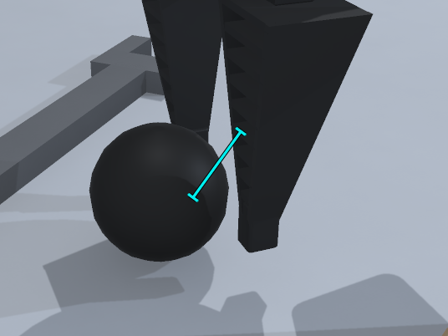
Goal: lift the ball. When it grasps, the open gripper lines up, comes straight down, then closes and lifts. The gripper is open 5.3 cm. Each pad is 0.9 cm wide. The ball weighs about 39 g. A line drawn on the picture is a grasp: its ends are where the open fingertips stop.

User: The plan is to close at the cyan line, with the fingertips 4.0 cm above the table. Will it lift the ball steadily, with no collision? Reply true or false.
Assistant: false
